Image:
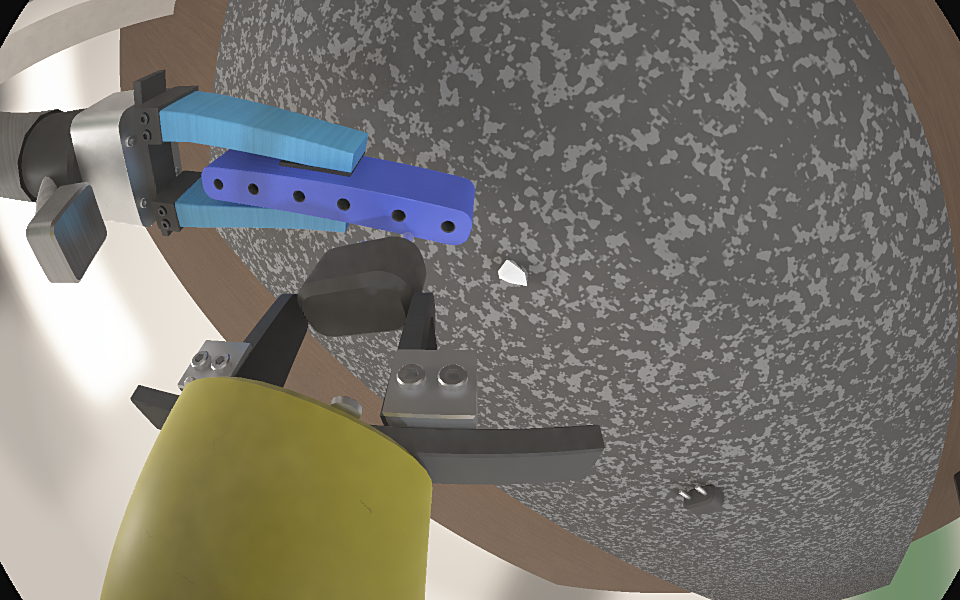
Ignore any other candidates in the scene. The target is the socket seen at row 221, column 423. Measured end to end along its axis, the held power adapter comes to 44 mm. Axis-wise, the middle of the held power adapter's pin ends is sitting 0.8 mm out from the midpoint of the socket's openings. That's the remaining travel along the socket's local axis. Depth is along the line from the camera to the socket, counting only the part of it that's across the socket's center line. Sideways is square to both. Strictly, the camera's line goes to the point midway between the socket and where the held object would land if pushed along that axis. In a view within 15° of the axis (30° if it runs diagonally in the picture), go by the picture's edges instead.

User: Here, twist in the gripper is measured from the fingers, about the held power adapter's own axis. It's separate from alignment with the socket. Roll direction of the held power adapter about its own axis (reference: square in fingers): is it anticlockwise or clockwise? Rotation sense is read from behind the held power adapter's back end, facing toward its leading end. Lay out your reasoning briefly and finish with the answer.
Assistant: Across its leading end, its midline runs from (359, 245) to (413, 235)
Square in the fingers, that would run from (358, 241) to (414, 239)
So it's rolled about 9° anticlockwise
So: Anticlockwise
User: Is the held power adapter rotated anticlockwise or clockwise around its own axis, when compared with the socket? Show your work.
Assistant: Across its leading end, its midline runs from (359, 245) to (413, 235)
Matched to the socket, that would run from (358, 234) to (414, 247)
So it's rolled about 25° anticlockwise
So: Anticlockwise
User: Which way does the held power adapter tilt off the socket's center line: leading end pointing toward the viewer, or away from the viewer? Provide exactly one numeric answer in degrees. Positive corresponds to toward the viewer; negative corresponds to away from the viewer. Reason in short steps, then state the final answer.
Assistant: If it were straight, the held power adapter would be seen about 39° from end-on
It's seen about 32° from end-on
Its back end leans 39 - 32 = 7° toward the viewer, so its leading end points away from the viewer
So: -7
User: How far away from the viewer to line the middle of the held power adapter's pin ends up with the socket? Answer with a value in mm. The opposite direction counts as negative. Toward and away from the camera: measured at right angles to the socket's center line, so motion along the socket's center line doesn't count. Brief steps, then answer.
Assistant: Leading end at (385, 240), socket at (423, 221)
Gap along the axis ≈ 0.8 mm
Pushed straight in, it lands at (386, 239)
Its miss has a component of 29.0 px away from the viewer
Scale that way ≈ 2.09 px/mm
Offset = 29.0 / 2.09 = 13.9 mm
So: -13.9
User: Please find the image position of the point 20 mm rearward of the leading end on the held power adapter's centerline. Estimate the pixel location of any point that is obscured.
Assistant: (372, 267)
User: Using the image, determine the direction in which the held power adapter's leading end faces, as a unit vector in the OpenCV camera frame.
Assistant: [0.00, -0.62, 0.78]
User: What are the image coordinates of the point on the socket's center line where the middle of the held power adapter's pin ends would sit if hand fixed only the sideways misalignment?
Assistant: (423, 222)
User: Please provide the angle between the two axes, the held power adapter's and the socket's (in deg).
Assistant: 8
